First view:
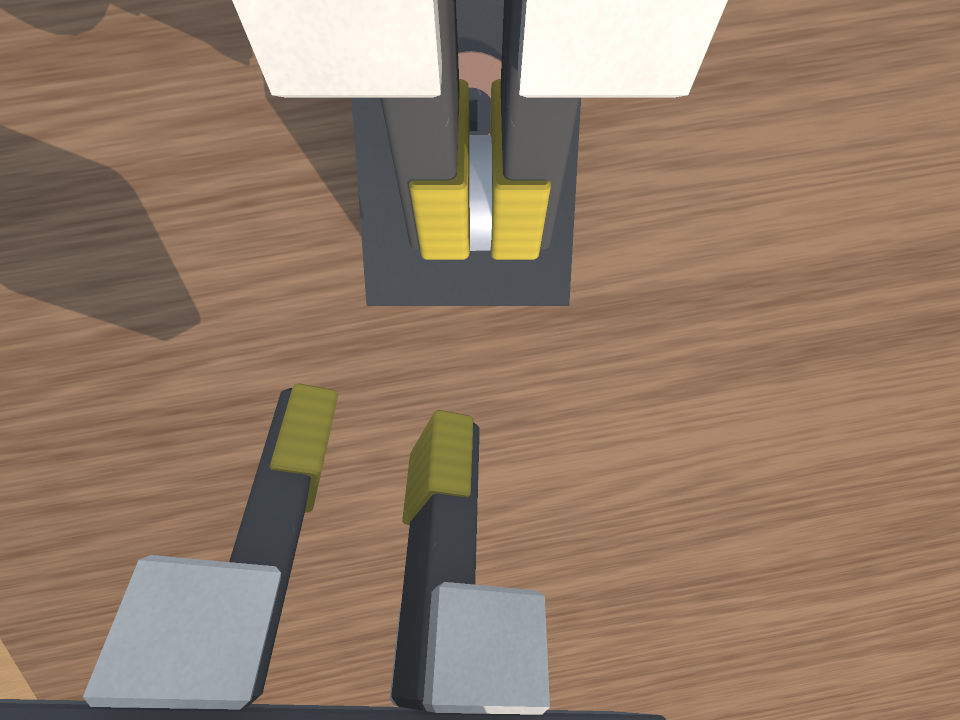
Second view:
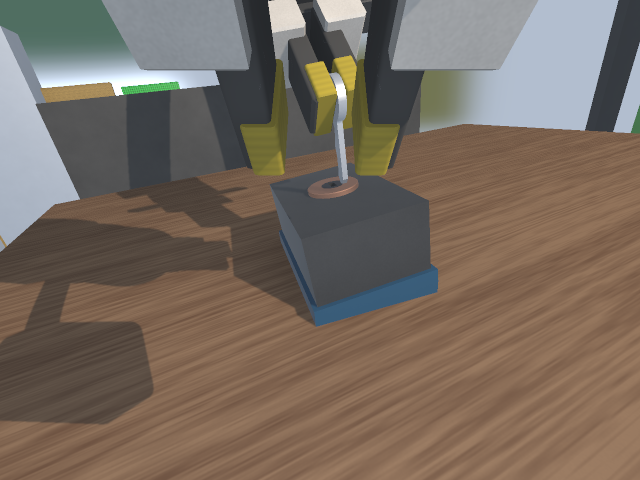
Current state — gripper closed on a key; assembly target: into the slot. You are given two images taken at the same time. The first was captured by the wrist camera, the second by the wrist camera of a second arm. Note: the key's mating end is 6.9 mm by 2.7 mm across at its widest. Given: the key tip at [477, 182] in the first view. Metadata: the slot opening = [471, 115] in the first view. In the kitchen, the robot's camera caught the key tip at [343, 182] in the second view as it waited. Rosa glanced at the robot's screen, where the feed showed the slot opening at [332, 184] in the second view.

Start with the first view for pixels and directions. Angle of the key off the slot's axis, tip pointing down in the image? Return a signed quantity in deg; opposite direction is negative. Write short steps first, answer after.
Tip at [477, 182]
50 mm back along its center line: [480, 199]
If it were straight, that would be at [475, 166]
The difference has a component of 33.2 px down in the image
At about 6.47 px/mm, that's 33.2 / 6.47 = 5.1 mm
Its back end leans asin(5.1 / 50) = 6° that way, so its tip points up in the image
=> -6
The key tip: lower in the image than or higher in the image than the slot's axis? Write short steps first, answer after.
Tip at [477, 182], slot at [471, 115]
Gap along the axis ≈ 4.8 mm
Pushed straight in, it lands at [477, 183]
Its miss has a component of 68.0 px down in the image
Scale that way ≈ 4.07 px/mm
Offset = 68.0 / 4.07 = 16.7 mm
=> Lower
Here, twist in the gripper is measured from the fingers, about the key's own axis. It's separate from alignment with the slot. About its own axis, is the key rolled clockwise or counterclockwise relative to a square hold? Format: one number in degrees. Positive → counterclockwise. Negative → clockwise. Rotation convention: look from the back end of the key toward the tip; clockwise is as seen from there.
0
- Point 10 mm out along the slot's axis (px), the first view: [470, 107]
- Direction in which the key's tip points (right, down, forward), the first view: [-0.02, -0.40, 0.92]
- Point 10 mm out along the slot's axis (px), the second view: [329, 167]
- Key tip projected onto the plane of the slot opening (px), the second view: [345, 191]
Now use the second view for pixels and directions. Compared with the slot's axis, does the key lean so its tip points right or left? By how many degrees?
3 deg left
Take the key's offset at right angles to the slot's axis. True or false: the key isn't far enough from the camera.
True
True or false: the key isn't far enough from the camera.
True
